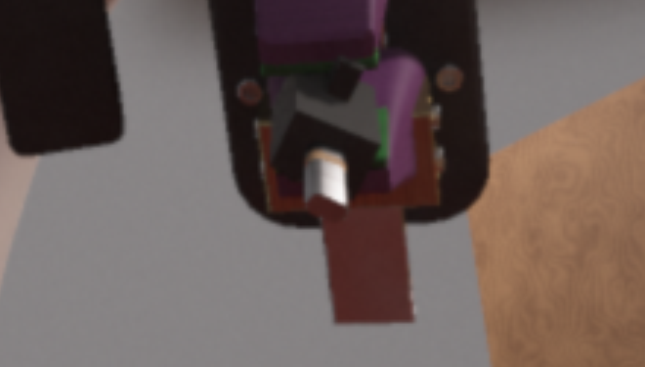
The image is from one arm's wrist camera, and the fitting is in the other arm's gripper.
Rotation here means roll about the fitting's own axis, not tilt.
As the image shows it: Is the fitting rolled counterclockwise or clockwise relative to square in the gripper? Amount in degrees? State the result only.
30° clockwise

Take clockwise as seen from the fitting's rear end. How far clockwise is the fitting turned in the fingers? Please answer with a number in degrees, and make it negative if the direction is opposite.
-30

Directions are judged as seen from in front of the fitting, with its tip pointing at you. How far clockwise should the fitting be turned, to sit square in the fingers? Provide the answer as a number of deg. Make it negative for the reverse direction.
-30

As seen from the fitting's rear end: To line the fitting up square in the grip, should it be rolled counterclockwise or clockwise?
Clockwise
